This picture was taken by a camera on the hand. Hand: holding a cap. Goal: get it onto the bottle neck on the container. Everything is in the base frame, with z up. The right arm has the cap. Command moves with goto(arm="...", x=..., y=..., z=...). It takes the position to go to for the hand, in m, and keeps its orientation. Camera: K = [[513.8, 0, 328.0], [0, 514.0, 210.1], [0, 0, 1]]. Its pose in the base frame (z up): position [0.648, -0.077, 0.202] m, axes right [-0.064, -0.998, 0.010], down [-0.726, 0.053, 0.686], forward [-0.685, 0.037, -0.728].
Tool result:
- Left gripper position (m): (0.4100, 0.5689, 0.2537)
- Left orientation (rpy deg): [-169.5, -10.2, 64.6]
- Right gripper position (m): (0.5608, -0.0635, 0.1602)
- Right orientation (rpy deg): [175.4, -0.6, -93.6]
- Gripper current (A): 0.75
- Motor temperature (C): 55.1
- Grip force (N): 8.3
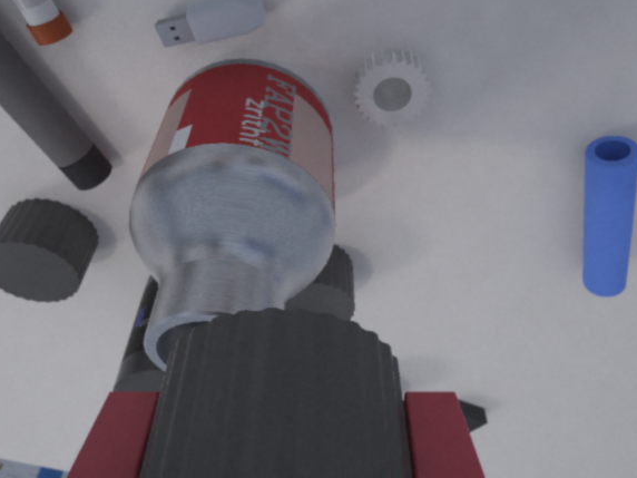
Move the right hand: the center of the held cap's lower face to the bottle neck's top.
goto(arm="right", x=0.5271, y=-0.0388, z=0.1340)
